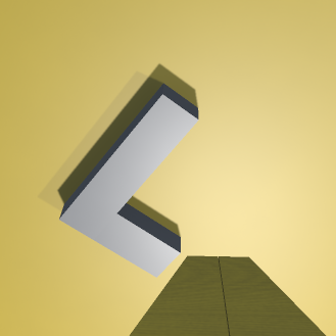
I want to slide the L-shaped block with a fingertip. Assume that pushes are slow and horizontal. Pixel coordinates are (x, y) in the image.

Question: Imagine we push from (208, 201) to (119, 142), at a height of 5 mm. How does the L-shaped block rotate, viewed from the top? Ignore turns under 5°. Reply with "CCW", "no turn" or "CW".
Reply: CCW

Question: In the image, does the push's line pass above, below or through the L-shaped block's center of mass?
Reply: Above it

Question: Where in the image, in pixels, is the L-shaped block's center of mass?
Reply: (130, 189)

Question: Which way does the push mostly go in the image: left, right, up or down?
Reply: left
